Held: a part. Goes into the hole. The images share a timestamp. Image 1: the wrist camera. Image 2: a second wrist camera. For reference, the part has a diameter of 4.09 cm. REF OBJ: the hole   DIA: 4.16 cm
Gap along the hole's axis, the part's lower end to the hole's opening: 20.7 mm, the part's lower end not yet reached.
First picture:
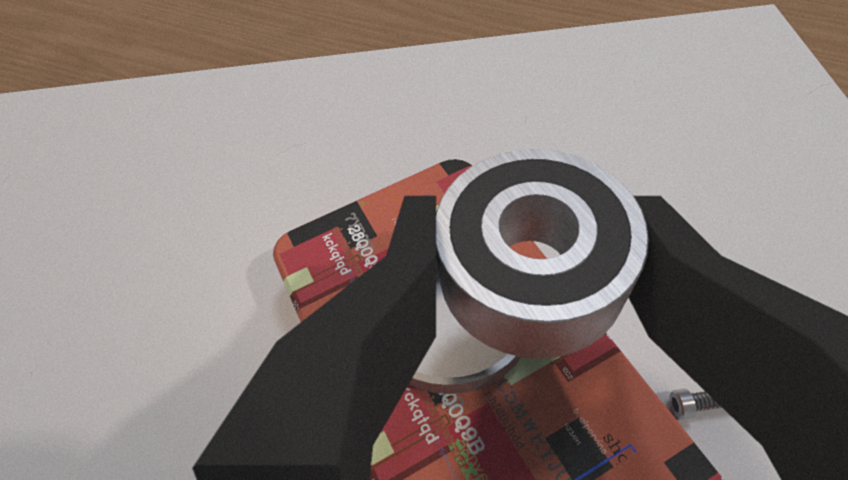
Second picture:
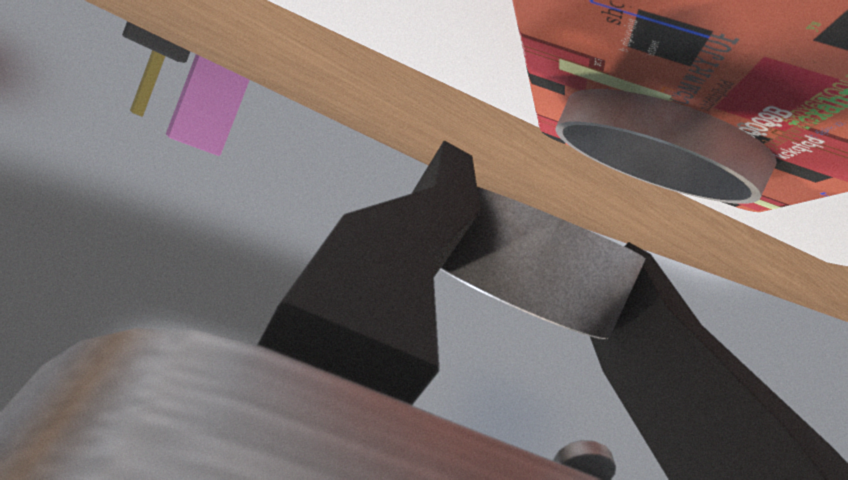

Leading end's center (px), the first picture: [531, 270]
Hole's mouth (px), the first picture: [449, 299]
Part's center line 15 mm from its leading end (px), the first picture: [537, 231]
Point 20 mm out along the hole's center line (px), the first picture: [444, 259]
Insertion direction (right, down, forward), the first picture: [0.07, 0.55, 0.83]
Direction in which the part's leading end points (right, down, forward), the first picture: [0.07, 0.55, 0.83]
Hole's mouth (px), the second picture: [650, 164]
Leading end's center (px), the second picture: [547, 219]
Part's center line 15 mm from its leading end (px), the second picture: [519, 285]
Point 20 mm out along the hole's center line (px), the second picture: [613, 246]
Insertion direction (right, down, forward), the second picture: [0.39, -0.92, -0.07]
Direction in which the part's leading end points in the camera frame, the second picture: [0.39, -0.92, -0.07]
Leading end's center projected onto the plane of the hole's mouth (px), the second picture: [588, 127]
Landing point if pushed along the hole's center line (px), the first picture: [524, 311]
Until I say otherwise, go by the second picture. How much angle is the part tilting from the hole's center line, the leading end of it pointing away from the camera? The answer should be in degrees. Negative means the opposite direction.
0
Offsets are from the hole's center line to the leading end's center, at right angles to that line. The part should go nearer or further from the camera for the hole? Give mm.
Further, 13 mm.
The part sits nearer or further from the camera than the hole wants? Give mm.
Nearer, 13 mm.
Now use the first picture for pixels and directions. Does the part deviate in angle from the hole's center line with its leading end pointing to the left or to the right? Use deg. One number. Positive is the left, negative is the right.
0
